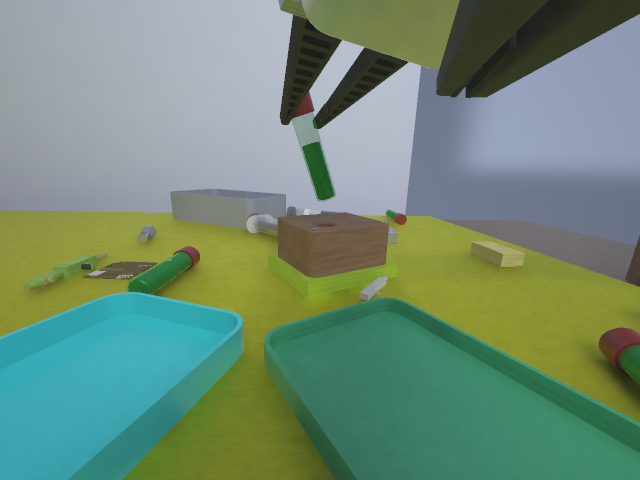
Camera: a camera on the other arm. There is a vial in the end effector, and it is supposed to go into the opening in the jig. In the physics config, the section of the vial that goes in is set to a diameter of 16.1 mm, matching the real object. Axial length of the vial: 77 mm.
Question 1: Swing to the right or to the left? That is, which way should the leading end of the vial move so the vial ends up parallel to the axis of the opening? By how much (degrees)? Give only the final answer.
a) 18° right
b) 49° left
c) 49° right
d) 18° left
d

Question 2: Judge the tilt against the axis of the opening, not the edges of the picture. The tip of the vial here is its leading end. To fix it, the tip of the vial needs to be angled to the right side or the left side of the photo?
It needs to be angled to the left side.

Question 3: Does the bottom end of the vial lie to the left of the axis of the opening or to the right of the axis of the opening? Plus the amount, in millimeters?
1 mm right
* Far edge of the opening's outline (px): [324, 222]
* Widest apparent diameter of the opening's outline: 20 px
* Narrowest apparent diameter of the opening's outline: 4 px
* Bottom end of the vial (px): [326, 197]
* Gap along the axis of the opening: 22 mm
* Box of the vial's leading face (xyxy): [318, 194, 335, 201]
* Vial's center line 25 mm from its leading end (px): [317, 167]
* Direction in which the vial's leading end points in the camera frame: [0.28, 0.86, 0.43]

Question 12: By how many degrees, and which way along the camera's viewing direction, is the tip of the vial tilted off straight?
12° away from the camera

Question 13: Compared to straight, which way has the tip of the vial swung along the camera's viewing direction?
Away from the camera
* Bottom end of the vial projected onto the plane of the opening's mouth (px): [325, 224]

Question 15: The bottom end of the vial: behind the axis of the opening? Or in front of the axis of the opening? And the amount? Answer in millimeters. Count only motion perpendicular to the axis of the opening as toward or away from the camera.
Unclear from this view: somewhere between 12 mm in front and 7 mm behind. I'd look again from closer, or from another side.
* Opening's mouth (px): [324, 224]
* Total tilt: 22°
